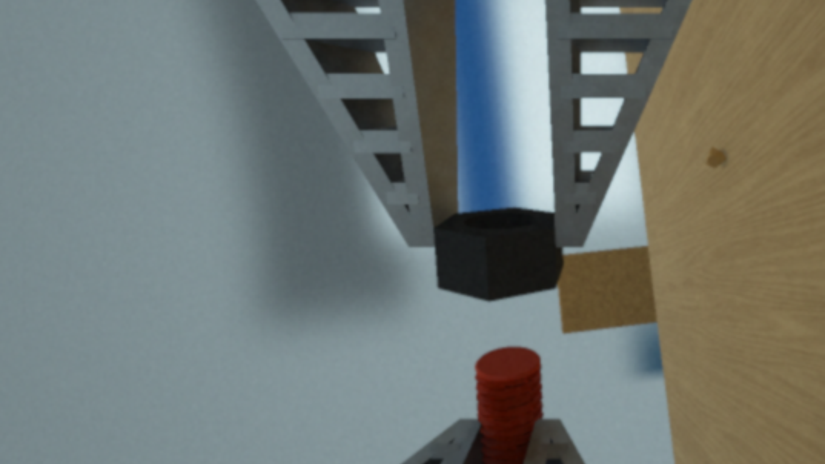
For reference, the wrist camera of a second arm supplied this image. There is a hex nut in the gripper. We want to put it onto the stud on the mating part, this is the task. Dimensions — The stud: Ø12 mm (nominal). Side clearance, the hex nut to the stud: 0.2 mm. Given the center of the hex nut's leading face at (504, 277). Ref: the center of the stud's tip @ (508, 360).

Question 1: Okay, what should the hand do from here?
It's lined up and straight, so guide it straight on.
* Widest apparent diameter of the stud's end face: 66 px
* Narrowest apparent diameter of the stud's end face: 31 px
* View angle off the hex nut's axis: 71°
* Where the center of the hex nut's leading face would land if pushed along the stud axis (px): (508, 360)
